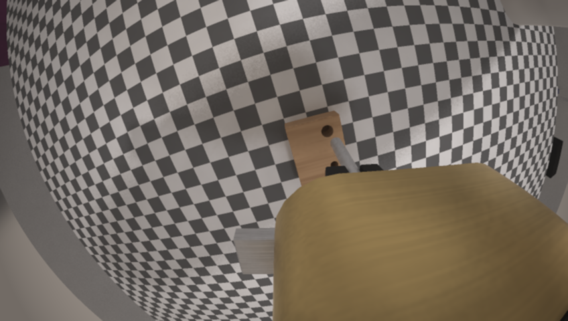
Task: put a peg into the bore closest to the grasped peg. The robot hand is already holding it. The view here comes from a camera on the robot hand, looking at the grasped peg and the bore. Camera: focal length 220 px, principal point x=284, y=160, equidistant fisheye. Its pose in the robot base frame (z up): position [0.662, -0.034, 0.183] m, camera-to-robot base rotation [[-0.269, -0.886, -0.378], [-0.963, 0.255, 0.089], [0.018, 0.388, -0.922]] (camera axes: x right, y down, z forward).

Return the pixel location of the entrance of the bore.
x=327, y=131

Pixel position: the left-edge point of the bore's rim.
x=321, y=131

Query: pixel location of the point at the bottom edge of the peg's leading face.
x=335, y=147

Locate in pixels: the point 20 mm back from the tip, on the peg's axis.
x=345, y=159

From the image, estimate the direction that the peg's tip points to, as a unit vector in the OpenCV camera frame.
[-0.07, -0.54, 0.84]

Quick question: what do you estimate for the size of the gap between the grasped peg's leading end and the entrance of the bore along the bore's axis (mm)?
27.4

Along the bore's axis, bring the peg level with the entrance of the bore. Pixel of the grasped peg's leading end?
x=327, y=131

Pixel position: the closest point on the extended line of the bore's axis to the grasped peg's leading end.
x=336, y=142

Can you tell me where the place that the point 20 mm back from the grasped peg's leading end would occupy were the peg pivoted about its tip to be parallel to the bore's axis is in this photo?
x=344, y=153

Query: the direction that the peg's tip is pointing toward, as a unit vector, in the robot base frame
[0.18, 0.00, -0.98]

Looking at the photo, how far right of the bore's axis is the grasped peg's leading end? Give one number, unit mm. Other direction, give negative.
-0.3

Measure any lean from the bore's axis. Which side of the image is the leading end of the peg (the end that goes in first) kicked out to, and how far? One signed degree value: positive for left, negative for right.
3°

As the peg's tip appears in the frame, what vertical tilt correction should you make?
Tip tilted down

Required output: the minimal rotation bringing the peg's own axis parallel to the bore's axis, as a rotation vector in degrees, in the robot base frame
[0, 10, 0]
